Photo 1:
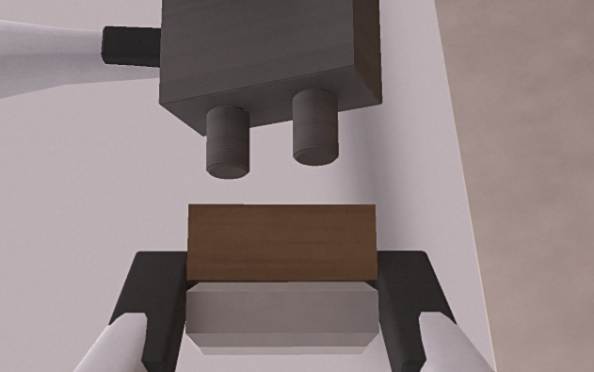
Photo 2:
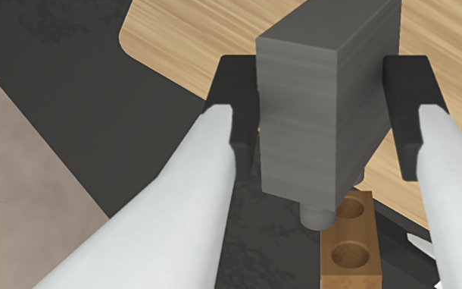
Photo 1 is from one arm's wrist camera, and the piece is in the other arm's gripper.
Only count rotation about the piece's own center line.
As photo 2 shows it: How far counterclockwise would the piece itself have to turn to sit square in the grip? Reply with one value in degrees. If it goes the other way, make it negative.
24
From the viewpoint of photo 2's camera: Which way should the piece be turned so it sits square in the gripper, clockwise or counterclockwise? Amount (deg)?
24° counterclockwise
